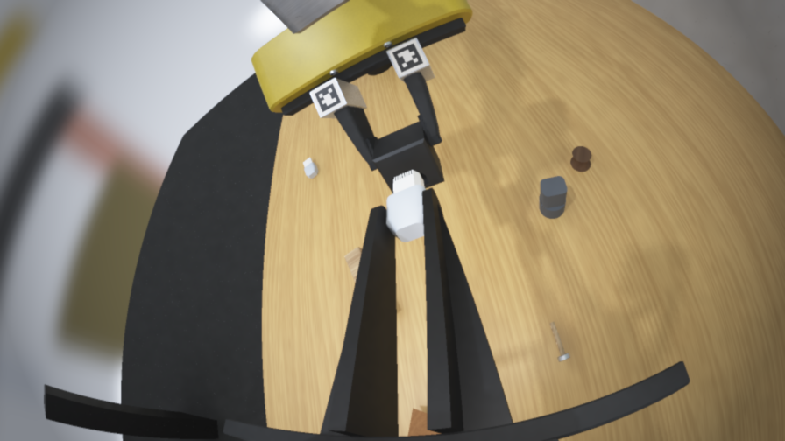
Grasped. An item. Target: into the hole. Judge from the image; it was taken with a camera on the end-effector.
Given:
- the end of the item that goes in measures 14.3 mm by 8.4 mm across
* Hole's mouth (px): (413, 181)
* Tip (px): (406, 179)
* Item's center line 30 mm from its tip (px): (410, 218)
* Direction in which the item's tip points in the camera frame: [-0.01, -0.65, 0.76]
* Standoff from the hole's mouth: 9 mm
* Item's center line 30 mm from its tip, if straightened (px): (408, 219)
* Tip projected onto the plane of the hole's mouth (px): (406, 169)
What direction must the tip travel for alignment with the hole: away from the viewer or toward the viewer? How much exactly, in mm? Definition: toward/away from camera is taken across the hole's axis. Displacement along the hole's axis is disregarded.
Away, 8 mm
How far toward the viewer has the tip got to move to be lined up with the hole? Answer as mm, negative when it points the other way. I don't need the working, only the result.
-8
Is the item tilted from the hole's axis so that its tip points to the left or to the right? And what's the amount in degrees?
Left, 1°
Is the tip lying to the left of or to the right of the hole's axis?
Left
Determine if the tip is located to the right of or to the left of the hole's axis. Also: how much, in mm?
Left, 3 mm
